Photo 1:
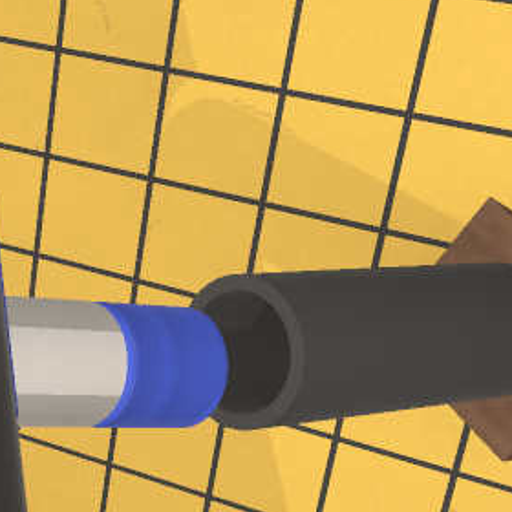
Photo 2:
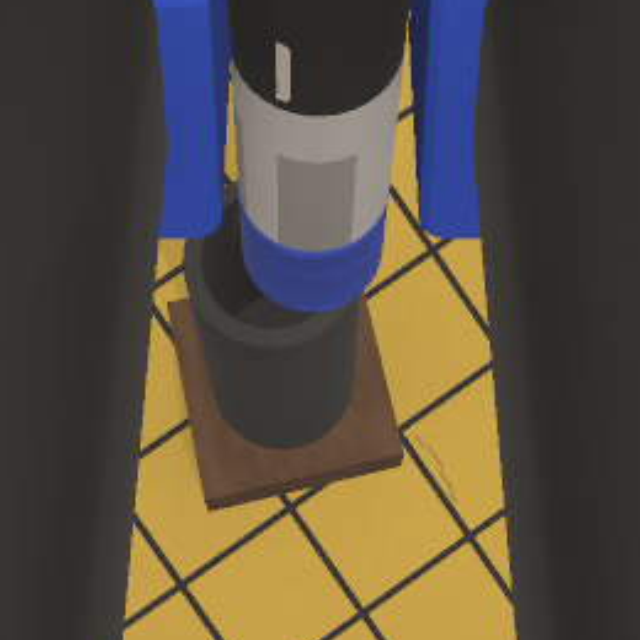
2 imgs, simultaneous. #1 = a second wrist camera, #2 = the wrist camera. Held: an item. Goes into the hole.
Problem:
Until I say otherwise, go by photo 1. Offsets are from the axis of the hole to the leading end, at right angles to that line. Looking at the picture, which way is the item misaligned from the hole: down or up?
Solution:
Down
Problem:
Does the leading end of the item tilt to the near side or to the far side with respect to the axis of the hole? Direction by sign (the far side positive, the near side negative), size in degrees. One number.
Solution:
-2
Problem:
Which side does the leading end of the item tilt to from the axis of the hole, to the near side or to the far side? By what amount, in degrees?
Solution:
near side, 2°
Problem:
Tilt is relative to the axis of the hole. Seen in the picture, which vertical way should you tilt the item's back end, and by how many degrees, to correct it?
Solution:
Down, 5°
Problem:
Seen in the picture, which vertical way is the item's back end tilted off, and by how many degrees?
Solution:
Up, 5°
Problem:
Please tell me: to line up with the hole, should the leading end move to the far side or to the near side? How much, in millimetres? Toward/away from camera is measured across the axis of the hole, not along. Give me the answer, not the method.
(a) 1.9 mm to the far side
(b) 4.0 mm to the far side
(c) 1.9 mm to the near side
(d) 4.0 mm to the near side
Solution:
b
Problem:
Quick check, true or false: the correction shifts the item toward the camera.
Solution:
False
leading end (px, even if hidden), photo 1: (190, 367)
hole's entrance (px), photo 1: (238, 352)
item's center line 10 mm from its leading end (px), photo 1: (97, 364)
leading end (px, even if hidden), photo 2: (312, 250)
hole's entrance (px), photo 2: (272, 257)
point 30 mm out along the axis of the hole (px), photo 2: (260, 112)
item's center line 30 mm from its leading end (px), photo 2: (317, 39)
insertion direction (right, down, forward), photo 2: [0.00, 0.47, 0.88]
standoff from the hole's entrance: 10.6 mm
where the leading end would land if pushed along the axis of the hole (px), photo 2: (312, 292)
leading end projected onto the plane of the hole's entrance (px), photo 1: (277, 359)
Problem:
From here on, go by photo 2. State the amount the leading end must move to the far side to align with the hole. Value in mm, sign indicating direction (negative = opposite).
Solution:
+2.9
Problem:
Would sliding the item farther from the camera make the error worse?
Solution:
No
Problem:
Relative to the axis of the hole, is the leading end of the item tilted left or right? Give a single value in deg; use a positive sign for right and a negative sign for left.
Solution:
-1
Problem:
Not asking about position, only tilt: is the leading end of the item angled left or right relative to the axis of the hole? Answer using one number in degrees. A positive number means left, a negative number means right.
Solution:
+1
